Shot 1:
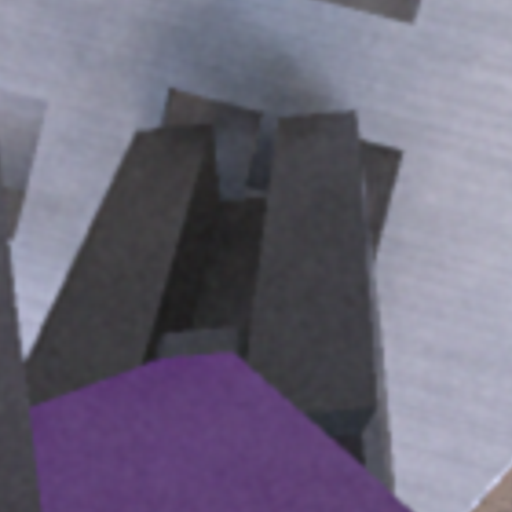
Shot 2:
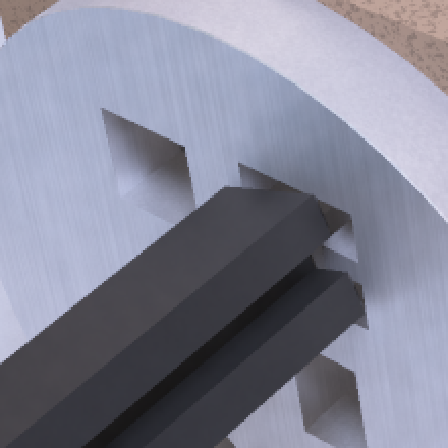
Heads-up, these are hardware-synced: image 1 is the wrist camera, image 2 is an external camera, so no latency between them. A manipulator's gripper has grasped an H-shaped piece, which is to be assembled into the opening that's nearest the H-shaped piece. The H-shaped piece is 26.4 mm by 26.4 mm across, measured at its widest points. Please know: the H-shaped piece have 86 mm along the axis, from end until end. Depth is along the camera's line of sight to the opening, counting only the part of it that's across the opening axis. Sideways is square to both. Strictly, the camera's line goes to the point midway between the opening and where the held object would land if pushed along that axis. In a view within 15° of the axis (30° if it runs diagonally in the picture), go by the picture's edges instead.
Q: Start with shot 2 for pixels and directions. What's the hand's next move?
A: Turn the H-shaped piece 21° clockwise, as seen from its tail end. Then slide it straight in.
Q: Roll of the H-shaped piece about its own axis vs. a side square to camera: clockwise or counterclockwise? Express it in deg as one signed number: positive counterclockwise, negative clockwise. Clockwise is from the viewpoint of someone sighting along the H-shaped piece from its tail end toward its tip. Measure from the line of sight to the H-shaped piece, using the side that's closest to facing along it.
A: -28
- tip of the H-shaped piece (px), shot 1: x=258, y=227
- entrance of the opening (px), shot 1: x=256, y=233
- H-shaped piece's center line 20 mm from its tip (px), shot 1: x=250, y=284
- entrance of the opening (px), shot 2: x=303, y=246
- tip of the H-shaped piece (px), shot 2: x=298, y=245
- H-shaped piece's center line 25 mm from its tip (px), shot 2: x=207, y=321
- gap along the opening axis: 0.4 mm
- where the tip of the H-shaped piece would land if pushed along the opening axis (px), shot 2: x=299, y=244
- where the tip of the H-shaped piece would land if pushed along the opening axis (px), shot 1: x=258, y=226
